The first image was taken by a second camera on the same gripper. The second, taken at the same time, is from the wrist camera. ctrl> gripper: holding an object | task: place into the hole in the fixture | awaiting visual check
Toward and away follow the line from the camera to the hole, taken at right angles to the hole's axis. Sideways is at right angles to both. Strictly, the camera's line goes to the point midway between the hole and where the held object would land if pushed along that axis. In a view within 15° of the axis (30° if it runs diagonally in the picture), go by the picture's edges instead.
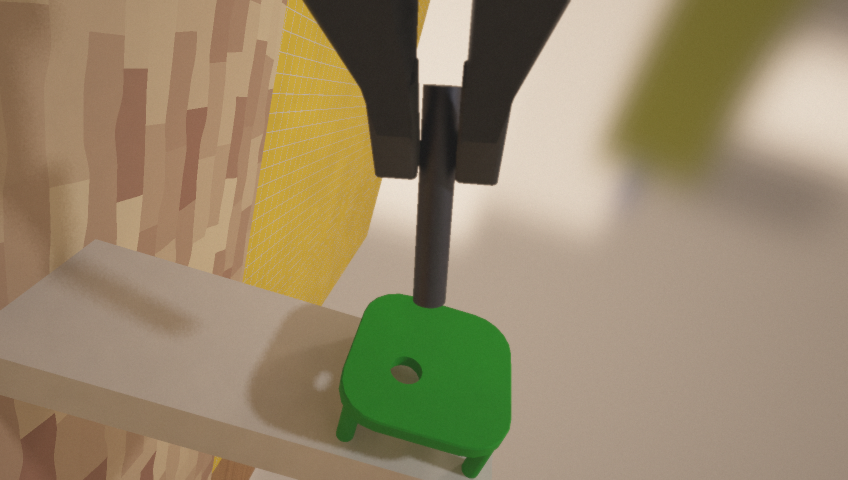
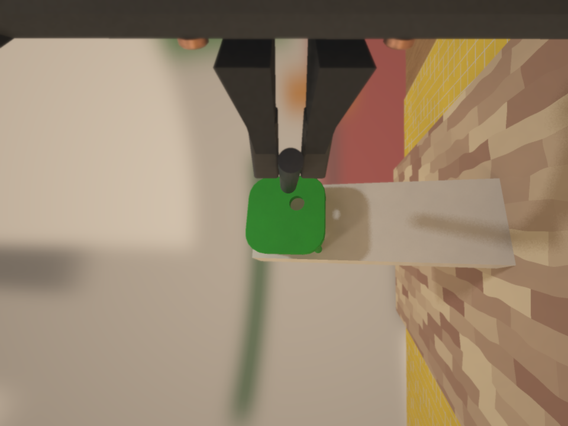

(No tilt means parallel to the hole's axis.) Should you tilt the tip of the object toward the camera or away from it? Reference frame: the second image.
toward
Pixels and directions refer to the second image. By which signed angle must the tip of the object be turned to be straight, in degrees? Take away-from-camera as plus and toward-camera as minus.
-18°
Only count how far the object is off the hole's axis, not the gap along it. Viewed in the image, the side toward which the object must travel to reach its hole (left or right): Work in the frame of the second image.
Left
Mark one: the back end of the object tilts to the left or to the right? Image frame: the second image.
right
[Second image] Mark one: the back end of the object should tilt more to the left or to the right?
left
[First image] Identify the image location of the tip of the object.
(429, 300)
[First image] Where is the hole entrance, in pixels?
(406, 369)
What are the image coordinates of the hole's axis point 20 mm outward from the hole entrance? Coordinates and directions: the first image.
(424, 320)
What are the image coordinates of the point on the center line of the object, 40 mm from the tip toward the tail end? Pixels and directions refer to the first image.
(439, 128)
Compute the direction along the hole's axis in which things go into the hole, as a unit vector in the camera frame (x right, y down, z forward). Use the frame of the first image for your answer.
[-0.25, 0.78, 0.58]
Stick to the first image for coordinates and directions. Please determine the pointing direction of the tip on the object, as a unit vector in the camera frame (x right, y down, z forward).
[-0.05, 0.93, 0.37]
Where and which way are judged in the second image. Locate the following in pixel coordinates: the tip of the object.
(288, 185)
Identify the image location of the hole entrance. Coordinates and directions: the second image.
(296, 203)
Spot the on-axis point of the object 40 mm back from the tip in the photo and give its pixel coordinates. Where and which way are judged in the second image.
(290, 166)
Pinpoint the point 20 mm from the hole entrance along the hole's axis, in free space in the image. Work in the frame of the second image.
(289, 190)
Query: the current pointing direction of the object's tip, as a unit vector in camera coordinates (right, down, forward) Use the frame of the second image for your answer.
[0.00, 0.05, 1.00]
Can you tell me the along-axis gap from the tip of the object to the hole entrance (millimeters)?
26.9 mm
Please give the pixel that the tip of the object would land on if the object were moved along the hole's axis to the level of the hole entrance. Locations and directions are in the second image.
(298, 203)
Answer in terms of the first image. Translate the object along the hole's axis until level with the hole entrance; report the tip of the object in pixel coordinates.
(403, 369)
